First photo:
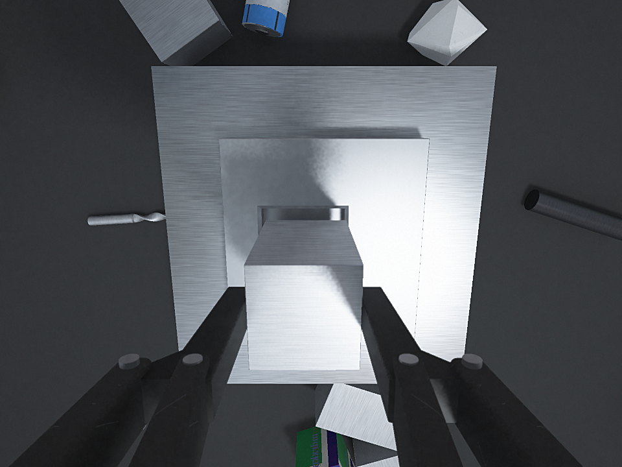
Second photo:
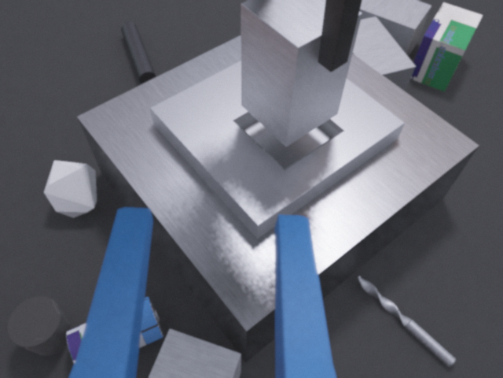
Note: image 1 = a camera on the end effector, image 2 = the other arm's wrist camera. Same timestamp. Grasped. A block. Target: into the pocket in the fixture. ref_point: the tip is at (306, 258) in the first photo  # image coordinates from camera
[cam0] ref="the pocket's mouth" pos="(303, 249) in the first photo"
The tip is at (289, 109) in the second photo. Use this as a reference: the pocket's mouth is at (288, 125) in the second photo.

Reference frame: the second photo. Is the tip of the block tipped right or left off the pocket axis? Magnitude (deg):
0°

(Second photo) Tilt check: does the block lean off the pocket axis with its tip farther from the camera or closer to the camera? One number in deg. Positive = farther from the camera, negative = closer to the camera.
0

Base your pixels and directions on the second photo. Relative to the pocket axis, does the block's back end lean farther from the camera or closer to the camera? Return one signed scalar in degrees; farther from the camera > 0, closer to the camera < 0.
0

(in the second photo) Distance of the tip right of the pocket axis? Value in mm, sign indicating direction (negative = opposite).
-1

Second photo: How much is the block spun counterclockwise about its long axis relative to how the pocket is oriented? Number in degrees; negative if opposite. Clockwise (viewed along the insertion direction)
0

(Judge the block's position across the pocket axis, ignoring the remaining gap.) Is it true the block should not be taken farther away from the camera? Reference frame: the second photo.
Yes

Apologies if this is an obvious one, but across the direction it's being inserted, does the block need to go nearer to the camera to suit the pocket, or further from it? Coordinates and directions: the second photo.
nearer

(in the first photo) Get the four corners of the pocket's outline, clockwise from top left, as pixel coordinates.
(260, 209), (345, 209), (343, 287), (263, 287)

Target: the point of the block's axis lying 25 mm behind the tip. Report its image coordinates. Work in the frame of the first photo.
(305, 275)

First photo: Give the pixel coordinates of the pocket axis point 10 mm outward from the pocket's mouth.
(302, 255)

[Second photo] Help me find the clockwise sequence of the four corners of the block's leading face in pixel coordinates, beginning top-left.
(241, 105), (292, 76), (337, 114), (286, 147)

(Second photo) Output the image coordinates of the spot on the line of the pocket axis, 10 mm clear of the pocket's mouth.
(289, 114)

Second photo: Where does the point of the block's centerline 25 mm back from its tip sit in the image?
(293, 78)

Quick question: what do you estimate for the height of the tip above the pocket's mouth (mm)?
12

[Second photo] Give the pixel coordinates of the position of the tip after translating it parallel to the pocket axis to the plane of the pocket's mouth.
(287, 123)

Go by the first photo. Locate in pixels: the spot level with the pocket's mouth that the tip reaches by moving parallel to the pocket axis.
(306, 251)
